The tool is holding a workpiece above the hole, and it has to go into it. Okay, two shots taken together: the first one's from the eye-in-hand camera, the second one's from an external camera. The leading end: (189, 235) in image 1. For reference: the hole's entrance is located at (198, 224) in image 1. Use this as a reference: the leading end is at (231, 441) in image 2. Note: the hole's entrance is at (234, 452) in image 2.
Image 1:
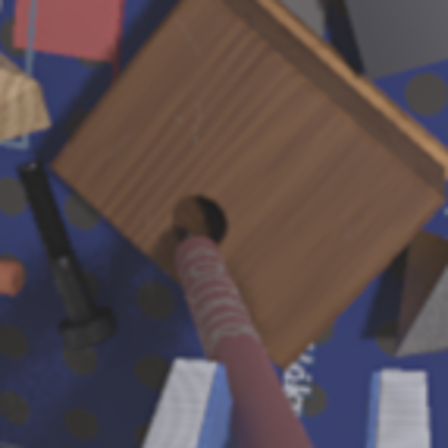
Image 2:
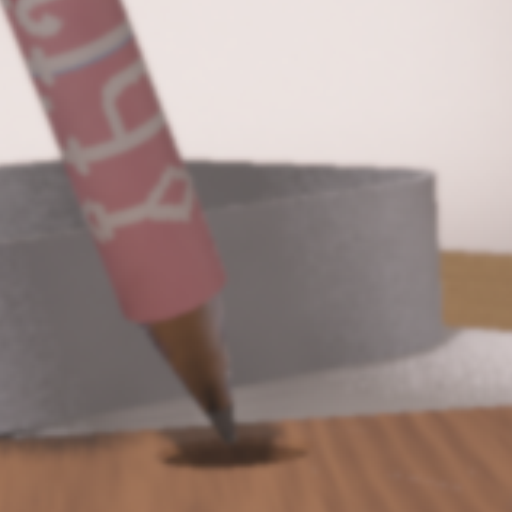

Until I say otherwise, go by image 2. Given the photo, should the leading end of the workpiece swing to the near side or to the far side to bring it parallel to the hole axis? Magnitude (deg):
Near side, 14.5°
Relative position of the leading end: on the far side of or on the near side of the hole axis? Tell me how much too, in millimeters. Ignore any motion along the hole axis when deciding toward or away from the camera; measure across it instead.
Far side, 3 mm
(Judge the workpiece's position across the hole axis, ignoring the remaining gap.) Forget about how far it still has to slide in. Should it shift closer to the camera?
Yes
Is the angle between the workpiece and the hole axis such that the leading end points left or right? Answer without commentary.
Right
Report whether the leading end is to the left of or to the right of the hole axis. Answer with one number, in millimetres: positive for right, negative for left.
0
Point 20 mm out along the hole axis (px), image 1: (172, 254)
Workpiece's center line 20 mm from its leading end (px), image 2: (148, 225)
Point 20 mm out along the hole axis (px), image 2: (220, 205)
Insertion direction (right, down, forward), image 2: [0.07, 0.98, 0.21]
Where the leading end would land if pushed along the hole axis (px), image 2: (231, 444)
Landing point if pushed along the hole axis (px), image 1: (189, 235)
